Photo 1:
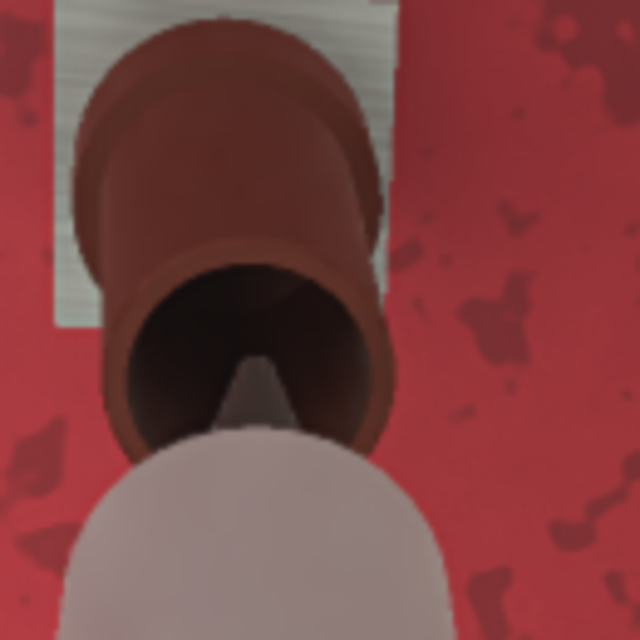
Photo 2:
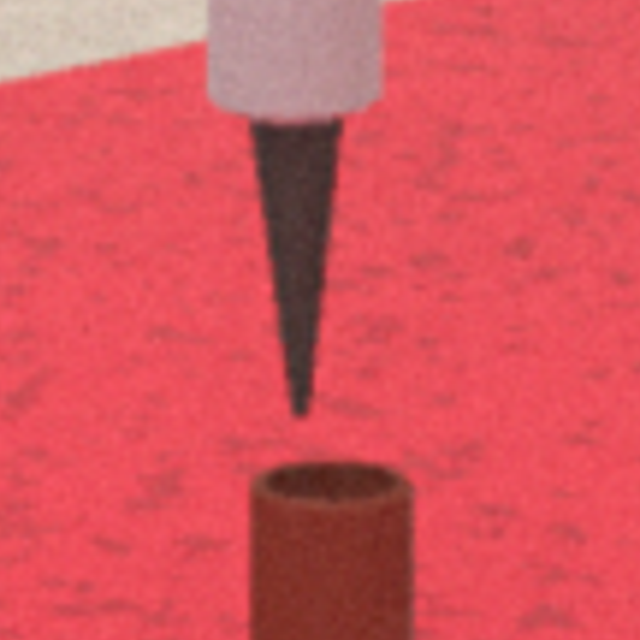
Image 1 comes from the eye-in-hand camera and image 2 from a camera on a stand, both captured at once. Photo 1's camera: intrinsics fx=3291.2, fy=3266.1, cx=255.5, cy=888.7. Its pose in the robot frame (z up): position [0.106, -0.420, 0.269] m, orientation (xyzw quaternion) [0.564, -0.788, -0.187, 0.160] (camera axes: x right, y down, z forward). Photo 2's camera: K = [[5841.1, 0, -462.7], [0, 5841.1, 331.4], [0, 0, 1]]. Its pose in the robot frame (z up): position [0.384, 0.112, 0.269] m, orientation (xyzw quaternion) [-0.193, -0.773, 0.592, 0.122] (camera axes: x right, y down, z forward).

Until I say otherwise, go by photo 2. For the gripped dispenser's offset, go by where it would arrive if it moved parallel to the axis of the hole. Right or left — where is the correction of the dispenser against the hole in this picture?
Right
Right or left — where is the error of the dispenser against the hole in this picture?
Left
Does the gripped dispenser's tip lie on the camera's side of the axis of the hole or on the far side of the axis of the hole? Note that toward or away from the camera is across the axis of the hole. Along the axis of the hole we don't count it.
camera's side
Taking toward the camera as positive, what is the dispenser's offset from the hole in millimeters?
0.8 mm
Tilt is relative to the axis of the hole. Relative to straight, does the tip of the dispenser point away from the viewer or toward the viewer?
away
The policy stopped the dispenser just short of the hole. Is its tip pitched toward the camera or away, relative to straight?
Its tip is pitched away from the camera.
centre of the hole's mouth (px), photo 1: (249, 382)
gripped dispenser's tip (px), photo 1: (256, 373)
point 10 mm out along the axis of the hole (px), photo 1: (256, 439)
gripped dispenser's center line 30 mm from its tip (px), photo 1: (256, 559)
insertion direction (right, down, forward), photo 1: [-0.04, -0.48, 0.88]
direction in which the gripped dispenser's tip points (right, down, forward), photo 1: [0.00, -0.46, 0.89]
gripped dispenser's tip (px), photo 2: (300, 414)
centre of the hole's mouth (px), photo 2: (330, 481)
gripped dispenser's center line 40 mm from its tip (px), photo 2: (295, 65)
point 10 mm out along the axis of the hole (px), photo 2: (330, 395)
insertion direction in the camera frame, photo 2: [0.04, 0.96, 0.27]
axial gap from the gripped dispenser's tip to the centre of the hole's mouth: 8.0 mm
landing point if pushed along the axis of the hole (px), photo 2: (300, 483)
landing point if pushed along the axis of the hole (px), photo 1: (250, 329)
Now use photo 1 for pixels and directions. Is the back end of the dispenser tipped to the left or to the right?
left
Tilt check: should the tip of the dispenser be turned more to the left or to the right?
left
